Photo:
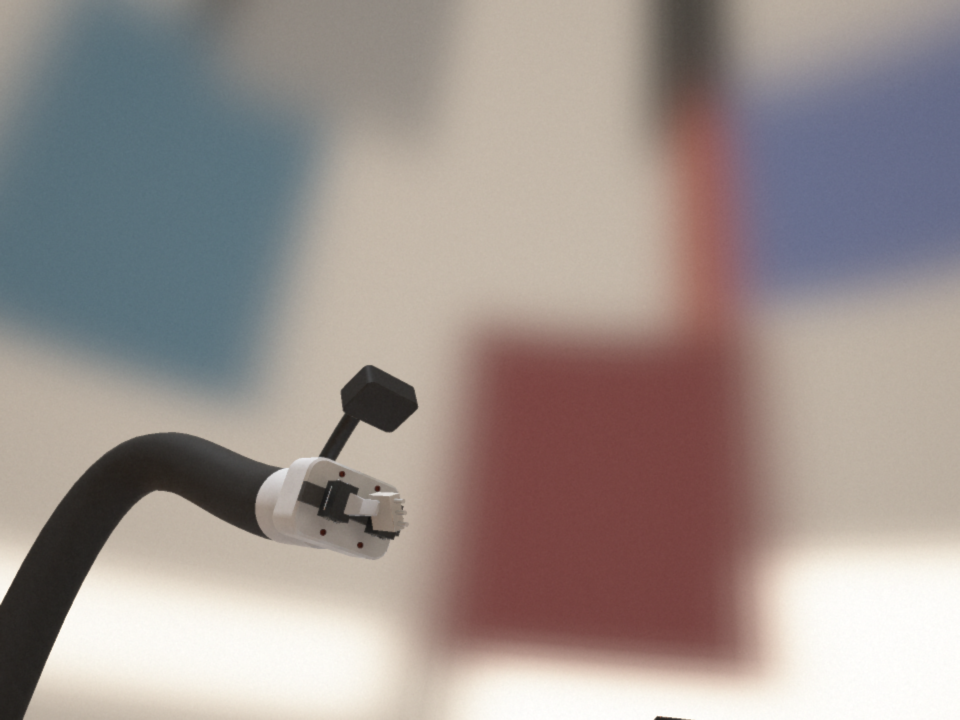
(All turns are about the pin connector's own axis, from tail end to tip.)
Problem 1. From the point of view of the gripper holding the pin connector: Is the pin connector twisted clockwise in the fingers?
Yes

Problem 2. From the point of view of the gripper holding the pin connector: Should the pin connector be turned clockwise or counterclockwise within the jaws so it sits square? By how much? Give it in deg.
Counterclockwise, 31.2°

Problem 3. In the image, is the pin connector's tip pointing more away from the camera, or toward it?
Toward

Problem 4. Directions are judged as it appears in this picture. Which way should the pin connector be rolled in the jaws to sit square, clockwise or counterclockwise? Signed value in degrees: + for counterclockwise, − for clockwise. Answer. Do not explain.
-31.2
